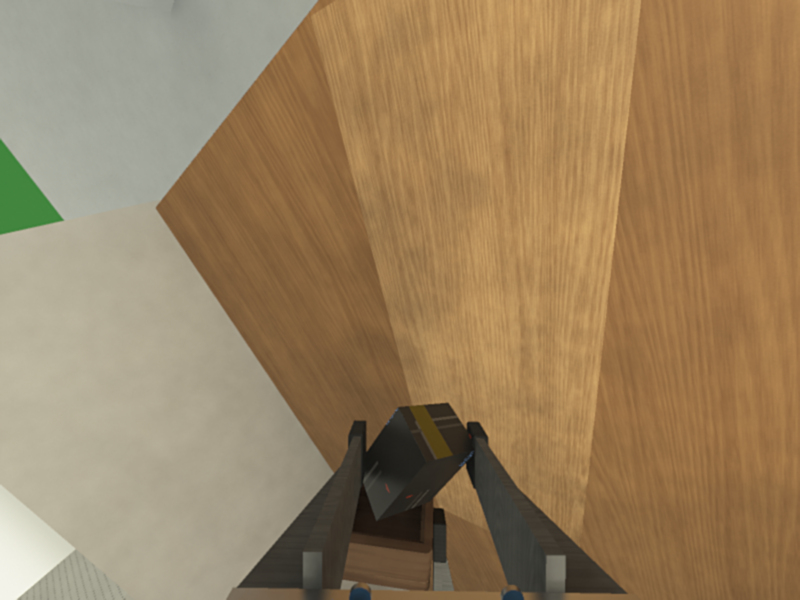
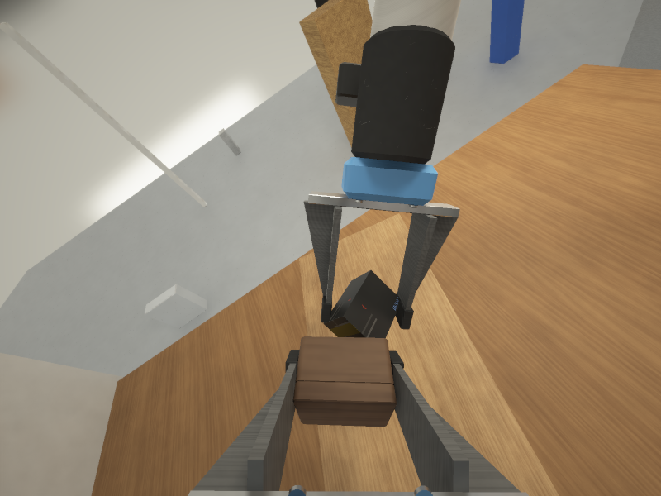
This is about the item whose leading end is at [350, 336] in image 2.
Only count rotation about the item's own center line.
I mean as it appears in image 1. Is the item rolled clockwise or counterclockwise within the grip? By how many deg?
Counterclockwise, 30°
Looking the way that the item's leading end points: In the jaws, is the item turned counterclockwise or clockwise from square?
Counterclockwise
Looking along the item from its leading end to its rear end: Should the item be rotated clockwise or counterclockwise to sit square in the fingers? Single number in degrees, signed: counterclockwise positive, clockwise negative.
+30
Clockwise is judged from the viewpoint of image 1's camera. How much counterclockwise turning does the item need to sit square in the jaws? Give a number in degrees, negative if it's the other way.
-30
